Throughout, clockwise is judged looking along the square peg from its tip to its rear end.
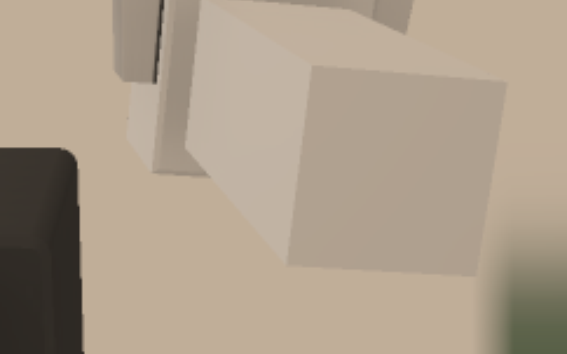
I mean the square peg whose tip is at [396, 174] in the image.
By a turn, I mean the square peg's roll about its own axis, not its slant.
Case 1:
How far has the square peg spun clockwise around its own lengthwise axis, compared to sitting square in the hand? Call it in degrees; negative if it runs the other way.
1
